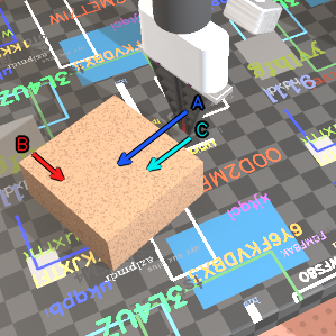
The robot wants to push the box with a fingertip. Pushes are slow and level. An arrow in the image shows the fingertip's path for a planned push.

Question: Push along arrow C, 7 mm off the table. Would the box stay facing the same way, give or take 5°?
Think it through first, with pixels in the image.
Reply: The push goes from (189, 138) to (149, 168).
In the image, it goes mostly left.
The center of mass is at (114, 178). Projected to the push's height, it's at (116, 189).
The push's line passes through the center of mass.
Pushing left, through the center of mass, slides it with almost no turn.
Answer: Yes.
